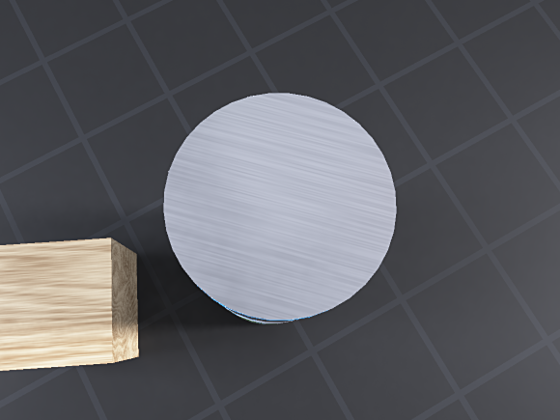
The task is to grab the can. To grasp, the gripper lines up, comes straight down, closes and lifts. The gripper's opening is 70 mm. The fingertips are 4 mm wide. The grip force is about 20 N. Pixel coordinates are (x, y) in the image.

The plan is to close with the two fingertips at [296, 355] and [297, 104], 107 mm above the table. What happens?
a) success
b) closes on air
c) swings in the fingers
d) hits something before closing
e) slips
a
